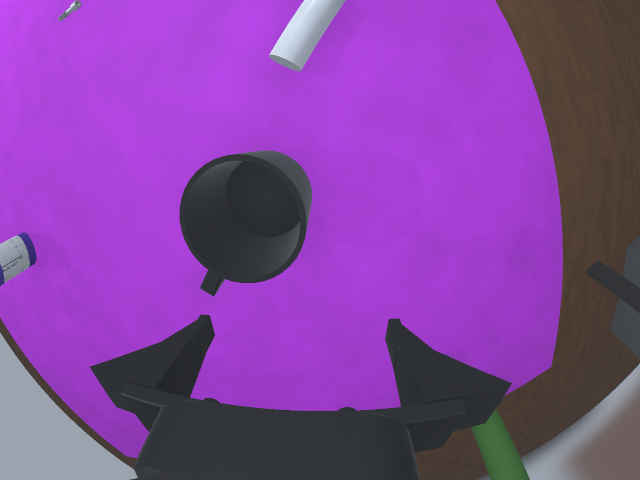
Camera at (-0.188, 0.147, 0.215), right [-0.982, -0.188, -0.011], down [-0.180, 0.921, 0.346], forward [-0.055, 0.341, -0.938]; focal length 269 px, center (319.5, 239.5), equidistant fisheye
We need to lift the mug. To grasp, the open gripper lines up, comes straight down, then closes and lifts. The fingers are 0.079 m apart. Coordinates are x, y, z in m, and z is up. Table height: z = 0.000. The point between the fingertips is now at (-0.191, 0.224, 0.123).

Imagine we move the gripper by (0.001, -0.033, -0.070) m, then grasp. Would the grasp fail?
No.

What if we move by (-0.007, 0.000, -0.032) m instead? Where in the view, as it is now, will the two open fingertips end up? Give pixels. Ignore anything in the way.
(243, 292) and (386, 293)

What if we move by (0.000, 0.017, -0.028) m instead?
(229, 317) and (367, 320)
